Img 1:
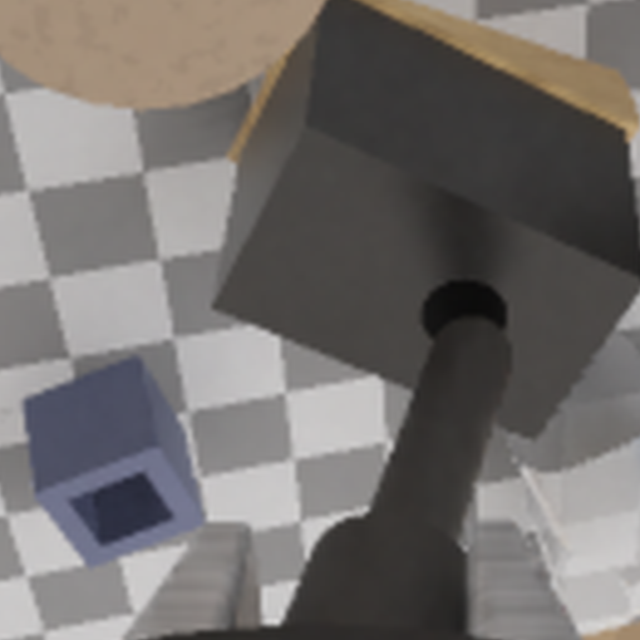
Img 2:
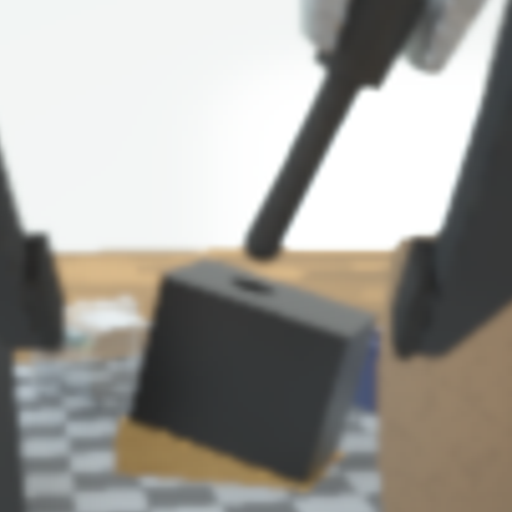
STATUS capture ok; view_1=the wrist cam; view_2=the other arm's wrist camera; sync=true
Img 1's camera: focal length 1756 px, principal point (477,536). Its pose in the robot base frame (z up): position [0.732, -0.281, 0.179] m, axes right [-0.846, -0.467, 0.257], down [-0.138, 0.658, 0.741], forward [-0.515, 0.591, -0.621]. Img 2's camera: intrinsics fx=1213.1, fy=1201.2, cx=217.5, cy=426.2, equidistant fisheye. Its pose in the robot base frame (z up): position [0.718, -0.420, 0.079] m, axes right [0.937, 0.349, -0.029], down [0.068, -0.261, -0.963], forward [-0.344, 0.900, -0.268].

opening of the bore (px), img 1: (464,316)
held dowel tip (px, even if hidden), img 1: (478,337)
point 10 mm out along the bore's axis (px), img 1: (464,370)
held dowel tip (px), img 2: (253,260)
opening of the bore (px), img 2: (253,286)
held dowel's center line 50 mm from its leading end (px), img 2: (361,46)
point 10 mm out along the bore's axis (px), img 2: (264,242)
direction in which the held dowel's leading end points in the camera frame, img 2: [-0.42, 0.82, 0.39]
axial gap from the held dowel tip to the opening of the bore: 5.9 mm
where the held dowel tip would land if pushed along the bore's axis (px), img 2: (246,286)
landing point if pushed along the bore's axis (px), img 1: (478,306)

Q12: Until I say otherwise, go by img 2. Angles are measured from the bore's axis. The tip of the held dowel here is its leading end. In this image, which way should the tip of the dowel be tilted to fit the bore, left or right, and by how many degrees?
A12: Right, 11 degrees

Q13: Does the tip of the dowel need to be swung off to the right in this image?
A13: Yes.

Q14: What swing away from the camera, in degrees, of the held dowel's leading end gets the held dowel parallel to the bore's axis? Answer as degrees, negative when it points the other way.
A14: -3

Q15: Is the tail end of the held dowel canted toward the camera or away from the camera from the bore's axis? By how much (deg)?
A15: toward, 3°

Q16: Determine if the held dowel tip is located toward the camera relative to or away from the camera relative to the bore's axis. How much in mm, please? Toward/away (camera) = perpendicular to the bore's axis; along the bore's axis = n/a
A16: toward, 1.6 mm

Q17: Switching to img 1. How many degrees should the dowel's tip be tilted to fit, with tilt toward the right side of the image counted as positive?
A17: -10°
